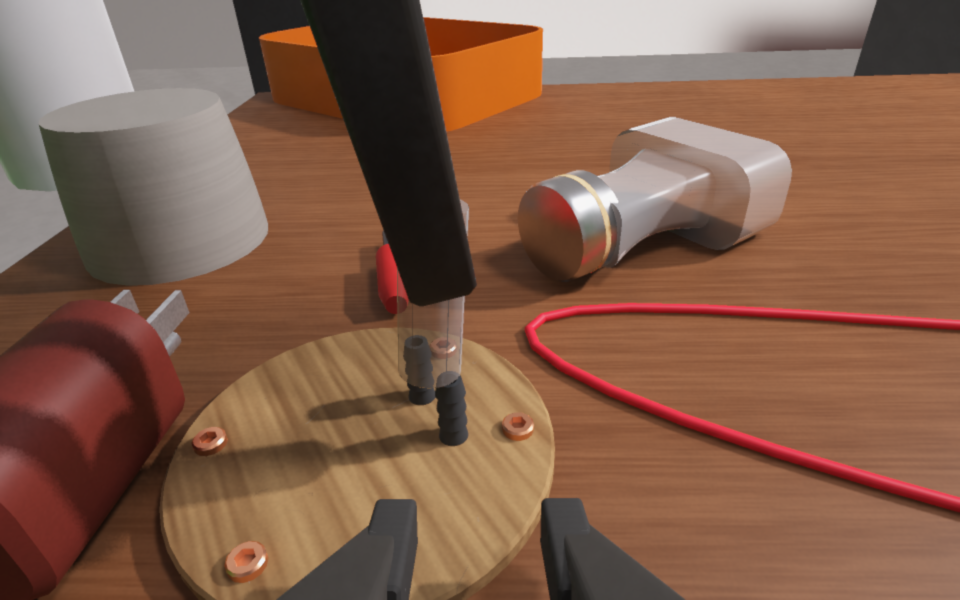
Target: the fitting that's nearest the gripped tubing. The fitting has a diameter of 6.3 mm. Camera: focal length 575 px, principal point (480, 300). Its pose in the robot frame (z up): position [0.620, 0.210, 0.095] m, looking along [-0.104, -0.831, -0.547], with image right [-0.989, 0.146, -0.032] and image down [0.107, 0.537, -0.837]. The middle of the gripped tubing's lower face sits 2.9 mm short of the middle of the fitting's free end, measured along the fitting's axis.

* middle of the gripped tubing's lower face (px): (429, 370)
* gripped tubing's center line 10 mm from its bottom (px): (430, 325)
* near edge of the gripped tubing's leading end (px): (431, 389)
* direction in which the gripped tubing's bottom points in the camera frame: [-0.06, 0.88, 0.47]
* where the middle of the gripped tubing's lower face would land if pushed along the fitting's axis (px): (430, 381)
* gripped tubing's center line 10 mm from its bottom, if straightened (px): (425, 328)

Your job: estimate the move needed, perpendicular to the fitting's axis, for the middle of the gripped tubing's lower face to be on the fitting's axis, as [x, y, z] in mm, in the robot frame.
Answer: [-3.6, -0.1, 0.0]

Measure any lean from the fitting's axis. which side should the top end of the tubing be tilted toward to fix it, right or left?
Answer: left

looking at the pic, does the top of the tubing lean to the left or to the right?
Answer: right

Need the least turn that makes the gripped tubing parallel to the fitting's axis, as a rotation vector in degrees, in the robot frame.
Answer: [-4, 6, 0]

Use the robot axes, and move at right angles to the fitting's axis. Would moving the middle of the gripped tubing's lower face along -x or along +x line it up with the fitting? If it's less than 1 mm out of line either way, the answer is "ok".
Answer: -x

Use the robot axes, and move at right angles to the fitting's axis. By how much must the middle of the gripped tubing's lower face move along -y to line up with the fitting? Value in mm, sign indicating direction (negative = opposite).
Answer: 0

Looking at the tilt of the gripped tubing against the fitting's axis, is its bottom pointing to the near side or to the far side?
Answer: near side

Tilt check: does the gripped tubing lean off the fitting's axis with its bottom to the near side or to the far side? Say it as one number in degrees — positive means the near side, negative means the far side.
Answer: 4
